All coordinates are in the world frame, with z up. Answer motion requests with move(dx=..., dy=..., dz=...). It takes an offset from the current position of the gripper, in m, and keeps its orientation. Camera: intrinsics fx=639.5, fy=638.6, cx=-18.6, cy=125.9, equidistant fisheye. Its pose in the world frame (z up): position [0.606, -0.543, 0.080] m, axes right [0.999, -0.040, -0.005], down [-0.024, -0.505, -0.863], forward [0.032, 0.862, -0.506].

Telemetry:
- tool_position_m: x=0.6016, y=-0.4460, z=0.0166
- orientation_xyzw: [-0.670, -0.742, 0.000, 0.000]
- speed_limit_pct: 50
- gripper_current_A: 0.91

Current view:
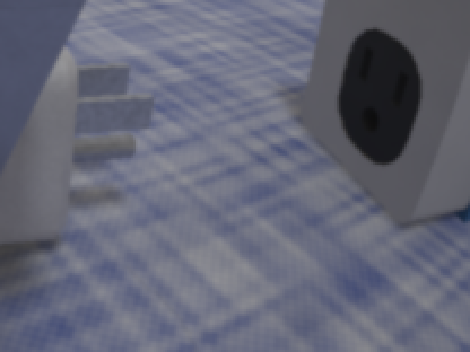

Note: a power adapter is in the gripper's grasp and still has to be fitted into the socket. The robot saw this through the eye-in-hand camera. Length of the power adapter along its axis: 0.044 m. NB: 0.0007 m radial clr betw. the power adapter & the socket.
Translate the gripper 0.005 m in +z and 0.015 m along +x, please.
move(dx=0.0150, dy=0.0000, dz=0.0050)
